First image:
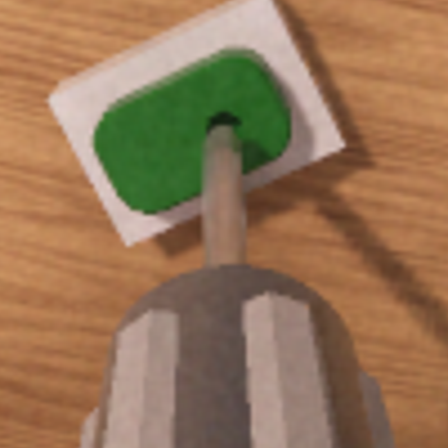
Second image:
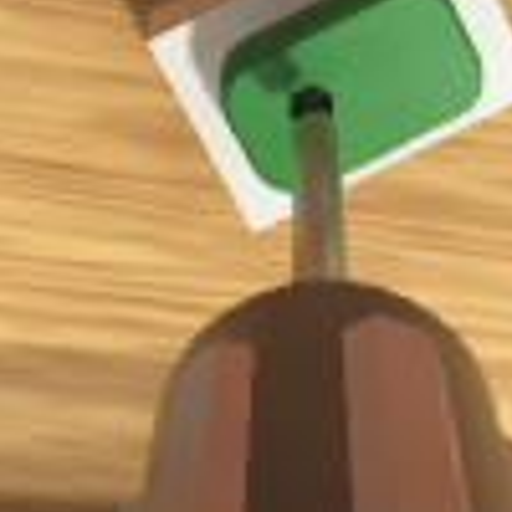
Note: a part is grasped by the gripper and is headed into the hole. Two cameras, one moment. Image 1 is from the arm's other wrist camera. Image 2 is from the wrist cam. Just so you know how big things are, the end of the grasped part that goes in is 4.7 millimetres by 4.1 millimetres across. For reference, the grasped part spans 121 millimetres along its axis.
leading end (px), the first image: (222, 139)
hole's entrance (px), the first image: (223, 128)
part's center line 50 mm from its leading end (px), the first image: (228, 312)
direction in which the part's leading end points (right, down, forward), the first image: [-0.01, -0.15, 0.99]
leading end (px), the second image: (314, 129)
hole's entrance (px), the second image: (310, 106)
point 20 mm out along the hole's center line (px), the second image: (326, 184)
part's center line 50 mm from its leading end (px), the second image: (323, 355)
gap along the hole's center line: 6 mm
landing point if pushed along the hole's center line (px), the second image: (310, 107)
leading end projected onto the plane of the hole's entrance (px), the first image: (224, 127)
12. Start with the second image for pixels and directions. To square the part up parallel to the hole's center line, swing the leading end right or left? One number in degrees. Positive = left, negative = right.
2.9
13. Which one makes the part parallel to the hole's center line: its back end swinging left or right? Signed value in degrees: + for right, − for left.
2.9
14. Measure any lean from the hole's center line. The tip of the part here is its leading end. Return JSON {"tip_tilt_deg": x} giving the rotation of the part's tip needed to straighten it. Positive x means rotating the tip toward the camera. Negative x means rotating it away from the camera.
{"tip_tilt_deg": 4.4}
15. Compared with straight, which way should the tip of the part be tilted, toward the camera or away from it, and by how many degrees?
Toward the camera, 4.4°
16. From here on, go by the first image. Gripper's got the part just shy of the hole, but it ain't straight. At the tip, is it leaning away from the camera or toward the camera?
Toward
